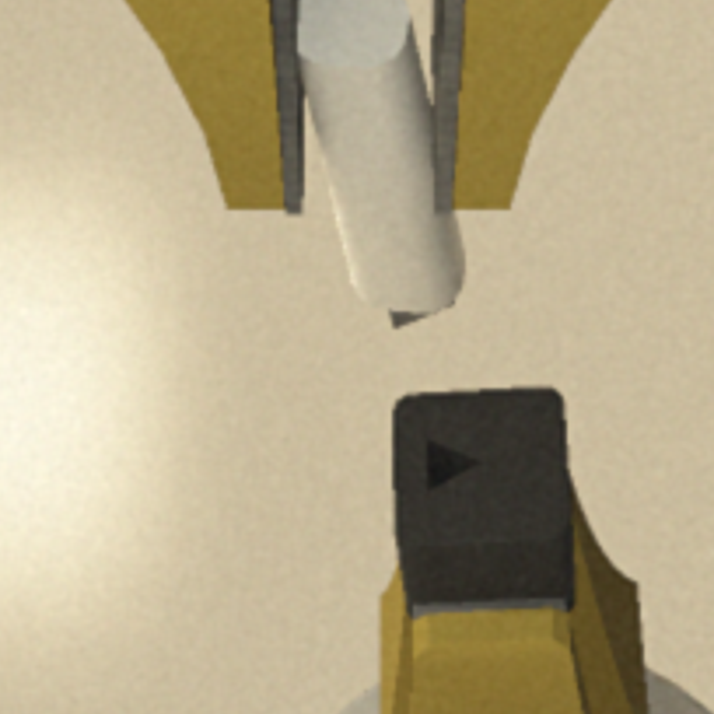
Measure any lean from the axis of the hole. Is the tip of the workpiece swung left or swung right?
It's swung right.

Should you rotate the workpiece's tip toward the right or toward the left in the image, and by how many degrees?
Toward the left, 2°

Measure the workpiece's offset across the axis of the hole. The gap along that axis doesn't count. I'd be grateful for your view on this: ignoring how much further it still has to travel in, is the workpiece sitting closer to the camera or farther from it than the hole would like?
closer

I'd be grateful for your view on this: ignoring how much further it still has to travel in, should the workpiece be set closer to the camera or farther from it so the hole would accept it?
farther

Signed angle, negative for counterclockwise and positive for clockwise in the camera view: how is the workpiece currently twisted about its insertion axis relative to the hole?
10°

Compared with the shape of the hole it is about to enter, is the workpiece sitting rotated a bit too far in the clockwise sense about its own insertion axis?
Yes

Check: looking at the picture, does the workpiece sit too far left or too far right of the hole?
Too far left

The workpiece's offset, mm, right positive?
-1 mm

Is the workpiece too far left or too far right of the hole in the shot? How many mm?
Left, 1 mm

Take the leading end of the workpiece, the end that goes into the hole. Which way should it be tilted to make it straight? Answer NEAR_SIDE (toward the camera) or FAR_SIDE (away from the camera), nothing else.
NEAR_SIDE

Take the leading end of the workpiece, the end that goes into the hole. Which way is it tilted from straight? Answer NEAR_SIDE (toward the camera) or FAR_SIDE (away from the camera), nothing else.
FAR_SIDE

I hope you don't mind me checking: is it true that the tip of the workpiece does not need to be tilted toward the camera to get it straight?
No
